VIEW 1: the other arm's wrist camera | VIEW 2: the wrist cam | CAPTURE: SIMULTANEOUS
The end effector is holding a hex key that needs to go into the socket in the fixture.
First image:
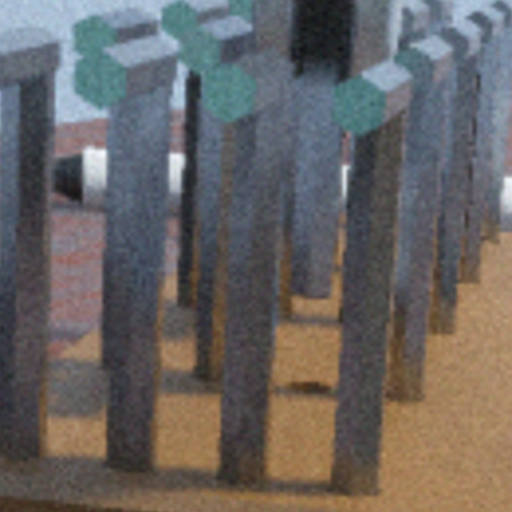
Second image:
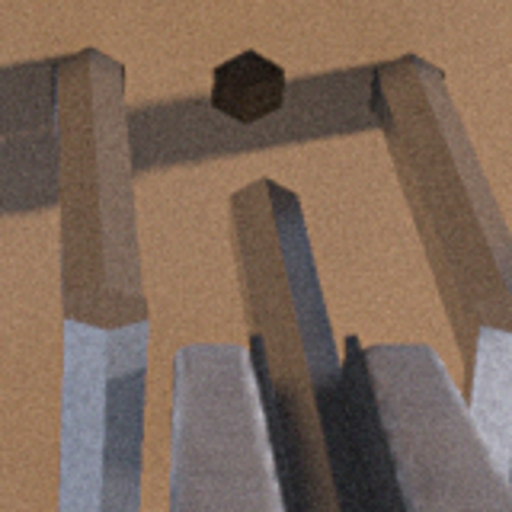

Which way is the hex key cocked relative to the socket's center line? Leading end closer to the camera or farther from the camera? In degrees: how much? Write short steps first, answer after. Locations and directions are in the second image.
Leading end at [262, 210]
30 mm back along its center line: [315, 455]
If it were straight, that would be at [316, 460]
The difference has a component of 5.9 px closer to the camera
At about 16.84 px/mm, that's 5.9 / 16.84 = 0.4 mm
Its tail end leans asin(0.4 / 30) = 1° that way, so its leading end points farther from the camera
So: 1° farther
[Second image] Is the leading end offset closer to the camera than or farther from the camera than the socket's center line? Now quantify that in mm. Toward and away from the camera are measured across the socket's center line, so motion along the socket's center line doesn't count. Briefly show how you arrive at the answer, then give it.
The second image: leading end at [262, 210], socket at [248, 87]
The first image: leading end at [310, 296], socket at [308, 387]
Let g be the gap along the axis, d the offset away from the second image's camera, and s the offset to the right in the second image
s ≈ -0.8 mm
In the second image it looks 7.7 mm out along the axis: 0.38 g + 0.92 d + 0.01 s = 7.7
In the first image it looks 9.7 mm out along the axis: 0.97 g - 0.25 d + 0.03 s = 9.7
Solving: g = 11.0 mm, d = 3.8 mm
So: 3.8 mm farther
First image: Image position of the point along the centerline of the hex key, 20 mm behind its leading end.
[322, 108]
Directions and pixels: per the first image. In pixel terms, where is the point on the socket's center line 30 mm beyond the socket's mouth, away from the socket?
[326, 114]
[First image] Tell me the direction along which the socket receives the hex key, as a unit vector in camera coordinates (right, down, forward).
[-0.09, 0.95, 0.28]
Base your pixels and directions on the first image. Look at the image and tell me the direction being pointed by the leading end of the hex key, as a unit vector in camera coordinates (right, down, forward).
[-0.09, 0.96, 0.27]
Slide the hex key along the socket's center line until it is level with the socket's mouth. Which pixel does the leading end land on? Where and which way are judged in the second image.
[247, 140]
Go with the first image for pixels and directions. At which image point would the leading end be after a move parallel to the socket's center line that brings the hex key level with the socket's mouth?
[304, 395]
